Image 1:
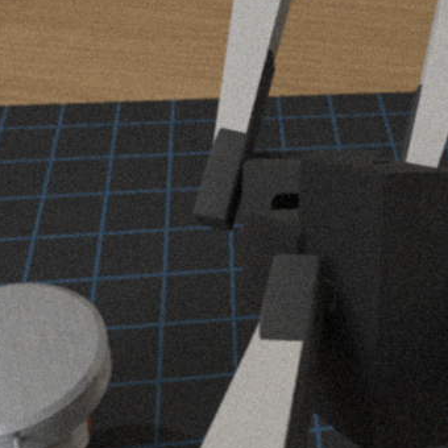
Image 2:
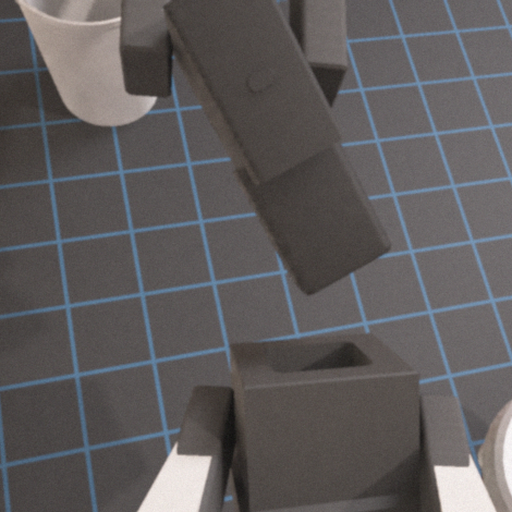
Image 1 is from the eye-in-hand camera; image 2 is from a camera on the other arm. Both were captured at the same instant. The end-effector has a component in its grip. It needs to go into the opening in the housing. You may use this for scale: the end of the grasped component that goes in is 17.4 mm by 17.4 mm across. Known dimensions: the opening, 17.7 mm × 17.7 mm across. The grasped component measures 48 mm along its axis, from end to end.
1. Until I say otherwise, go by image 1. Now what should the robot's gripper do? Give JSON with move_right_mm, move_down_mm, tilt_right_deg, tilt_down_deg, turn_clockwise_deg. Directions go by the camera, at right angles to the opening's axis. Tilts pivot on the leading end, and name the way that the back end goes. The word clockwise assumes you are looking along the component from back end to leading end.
{"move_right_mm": 5.5, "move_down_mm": -1.2, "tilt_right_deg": -26, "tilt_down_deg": -2, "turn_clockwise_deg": -2}
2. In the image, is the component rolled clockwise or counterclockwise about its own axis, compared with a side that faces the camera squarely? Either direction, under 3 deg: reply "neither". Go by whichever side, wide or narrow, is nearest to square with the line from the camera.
counterclockwise
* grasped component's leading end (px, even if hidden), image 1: (284, 253)
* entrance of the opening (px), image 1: (313, 235)
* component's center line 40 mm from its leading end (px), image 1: (392, 301)
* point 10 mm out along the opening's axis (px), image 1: (313, 242)
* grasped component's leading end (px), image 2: (341, 267)
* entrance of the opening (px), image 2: (316, 356)
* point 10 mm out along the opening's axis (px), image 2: (314, 302)
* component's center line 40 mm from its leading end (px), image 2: (230, 57)
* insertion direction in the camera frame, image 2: [0.03, 0.97, 0.23]
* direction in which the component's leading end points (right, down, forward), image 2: [0.47, 0.85, 0.26]
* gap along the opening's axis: 15.8 mm
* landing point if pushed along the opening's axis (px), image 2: (343, 352)
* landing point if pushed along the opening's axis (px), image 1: (286, 241)
